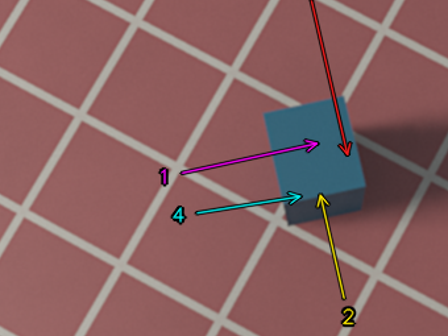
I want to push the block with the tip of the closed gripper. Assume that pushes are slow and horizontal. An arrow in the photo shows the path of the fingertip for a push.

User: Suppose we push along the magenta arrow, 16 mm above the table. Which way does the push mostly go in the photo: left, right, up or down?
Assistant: right

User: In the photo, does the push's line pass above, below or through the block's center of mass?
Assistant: Above it

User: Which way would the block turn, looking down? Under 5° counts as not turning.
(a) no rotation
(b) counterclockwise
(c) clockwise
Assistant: c
